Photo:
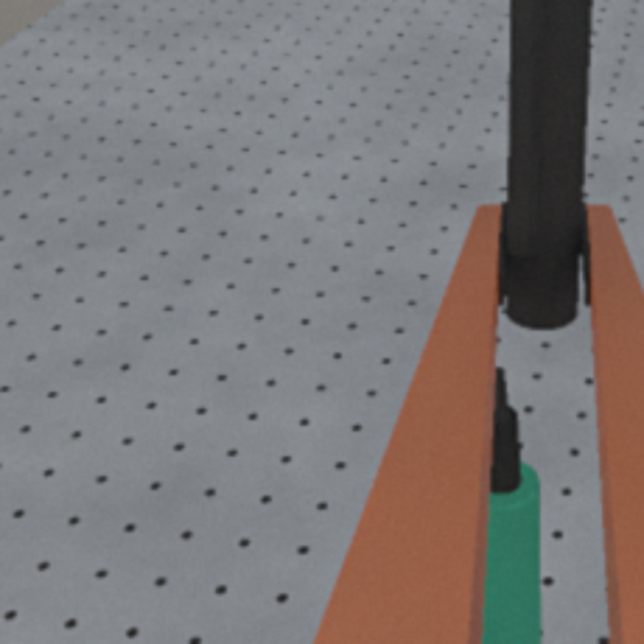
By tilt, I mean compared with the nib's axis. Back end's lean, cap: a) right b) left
a
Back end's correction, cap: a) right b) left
b
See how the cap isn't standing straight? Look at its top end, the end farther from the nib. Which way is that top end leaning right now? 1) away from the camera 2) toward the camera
1
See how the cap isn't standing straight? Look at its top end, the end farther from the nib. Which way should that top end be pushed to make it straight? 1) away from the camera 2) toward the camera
2
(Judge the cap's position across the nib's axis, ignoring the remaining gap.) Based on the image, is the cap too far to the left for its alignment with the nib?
No
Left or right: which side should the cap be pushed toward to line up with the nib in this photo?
left
